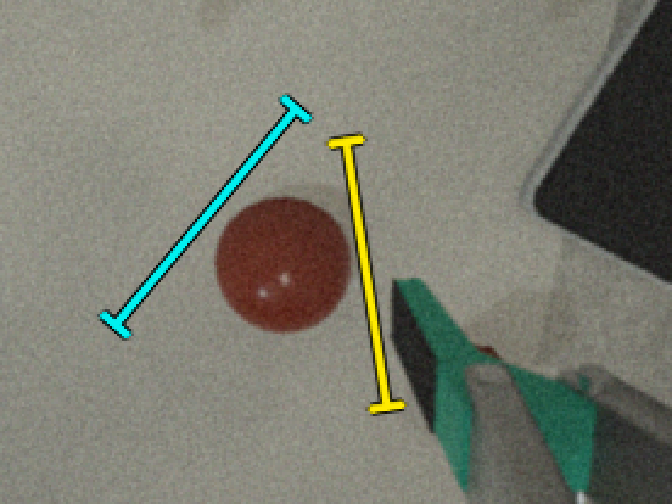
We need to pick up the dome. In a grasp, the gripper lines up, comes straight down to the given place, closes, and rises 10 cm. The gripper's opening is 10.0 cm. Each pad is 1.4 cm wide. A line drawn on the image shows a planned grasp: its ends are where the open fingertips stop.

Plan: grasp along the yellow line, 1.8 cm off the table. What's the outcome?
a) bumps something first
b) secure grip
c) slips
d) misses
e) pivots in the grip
d
